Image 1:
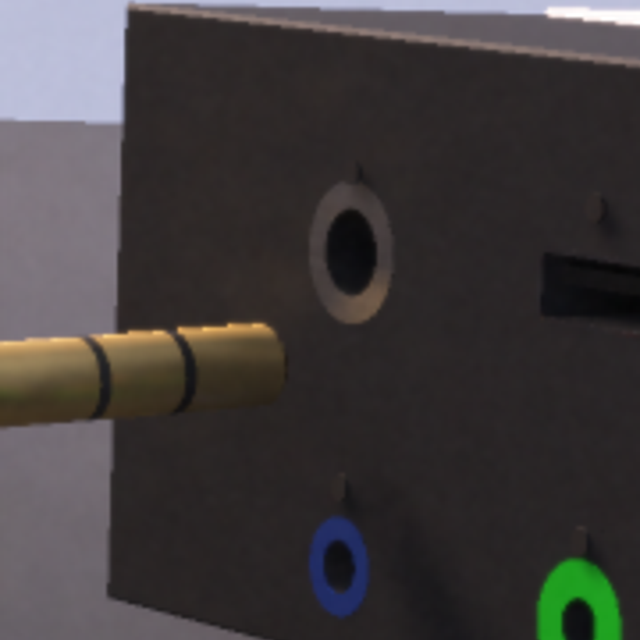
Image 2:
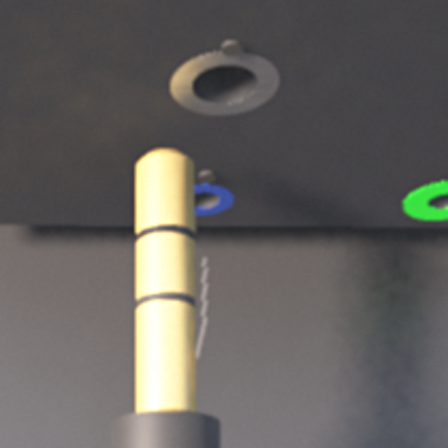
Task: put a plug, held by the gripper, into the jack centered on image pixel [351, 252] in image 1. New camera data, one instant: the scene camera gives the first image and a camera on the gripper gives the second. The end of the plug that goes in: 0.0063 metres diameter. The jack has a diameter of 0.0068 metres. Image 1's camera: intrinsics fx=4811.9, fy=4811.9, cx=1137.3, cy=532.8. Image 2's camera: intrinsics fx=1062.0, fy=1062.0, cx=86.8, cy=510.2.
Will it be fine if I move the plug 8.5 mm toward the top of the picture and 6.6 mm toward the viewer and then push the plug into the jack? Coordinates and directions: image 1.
No. Swing the plug's rear end 2 degrees toward the top of the picture, pivoting on its tip. Then make that move, and slide it straight in.
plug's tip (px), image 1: (271, 364)
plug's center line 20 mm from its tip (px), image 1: (48, 381)
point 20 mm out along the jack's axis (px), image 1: (129, 255)
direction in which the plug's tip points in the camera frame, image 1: [0.71, -0.09, 0.70]
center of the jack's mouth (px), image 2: (224, 84)
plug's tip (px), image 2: (165, 159)
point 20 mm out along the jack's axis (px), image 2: (227, 267)
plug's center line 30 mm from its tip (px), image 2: (166, 424)
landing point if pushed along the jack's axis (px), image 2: (165, 133)
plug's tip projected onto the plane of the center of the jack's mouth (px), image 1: (305, 362)
